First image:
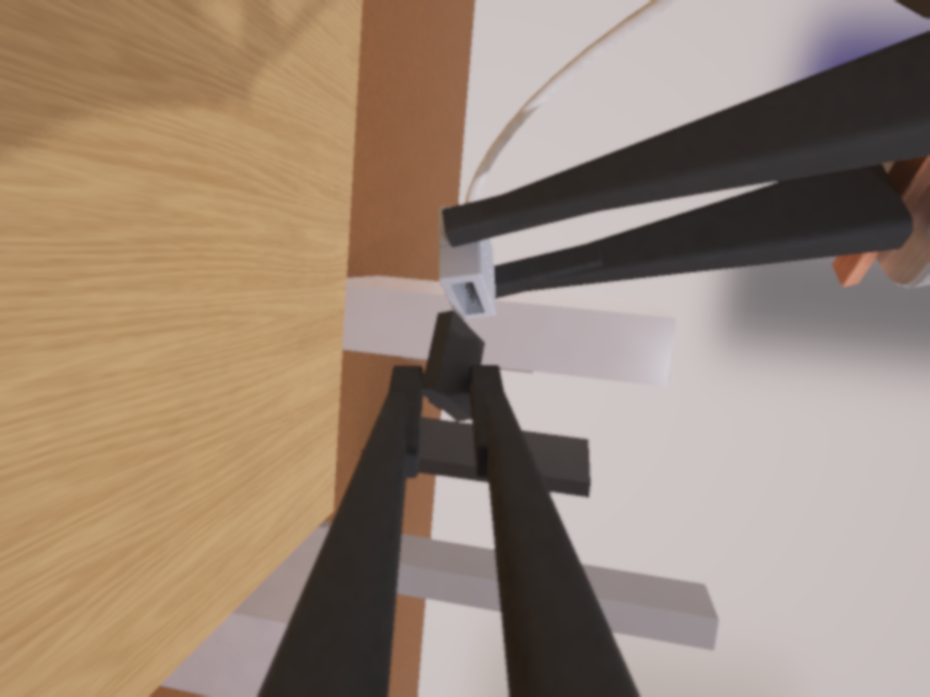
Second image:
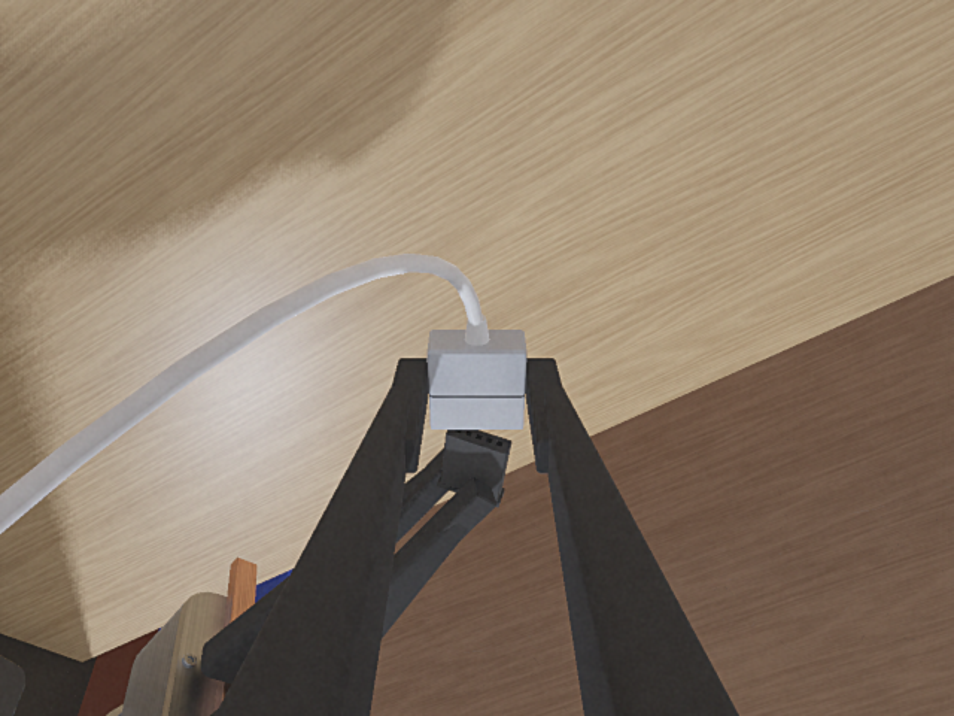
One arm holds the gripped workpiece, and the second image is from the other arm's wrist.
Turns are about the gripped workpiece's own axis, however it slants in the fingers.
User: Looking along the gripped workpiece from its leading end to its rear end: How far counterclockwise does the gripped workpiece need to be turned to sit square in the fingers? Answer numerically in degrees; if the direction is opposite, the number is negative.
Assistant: +31
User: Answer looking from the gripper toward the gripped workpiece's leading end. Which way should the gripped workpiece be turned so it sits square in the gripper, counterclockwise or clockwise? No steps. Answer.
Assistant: clockwise
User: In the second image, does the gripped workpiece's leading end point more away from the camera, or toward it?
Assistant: toward
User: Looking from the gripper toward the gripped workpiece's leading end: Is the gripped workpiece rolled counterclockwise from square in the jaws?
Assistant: yes
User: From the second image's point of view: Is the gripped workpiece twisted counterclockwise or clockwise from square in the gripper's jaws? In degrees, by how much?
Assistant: clockwise, 31 deg
